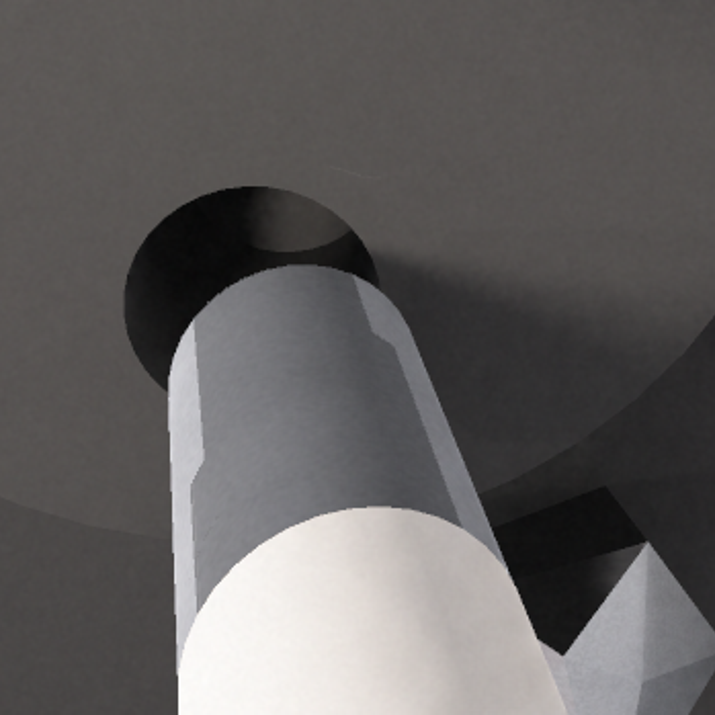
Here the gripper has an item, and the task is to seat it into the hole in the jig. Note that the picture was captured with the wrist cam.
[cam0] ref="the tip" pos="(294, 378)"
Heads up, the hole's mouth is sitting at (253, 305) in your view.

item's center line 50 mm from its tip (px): (357, 666)
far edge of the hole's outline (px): (232, 419)
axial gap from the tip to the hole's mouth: 9.5 mm
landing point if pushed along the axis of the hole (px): (301, 335)

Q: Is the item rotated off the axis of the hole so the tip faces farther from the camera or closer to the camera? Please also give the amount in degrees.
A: farther, 5°

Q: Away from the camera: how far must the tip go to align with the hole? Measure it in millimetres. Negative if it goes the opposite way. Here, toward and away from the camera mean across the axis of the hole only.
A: -2.6

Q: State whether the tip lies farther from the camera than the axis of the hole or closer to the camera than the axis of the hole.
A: farther

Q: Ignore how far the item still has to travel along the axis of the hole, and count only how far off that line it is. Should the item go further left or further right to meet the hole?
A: left

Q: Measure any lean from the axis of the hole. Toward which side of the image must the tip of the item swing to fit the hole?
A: Right

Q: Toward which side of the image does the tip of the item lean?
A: Left
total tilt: 9°
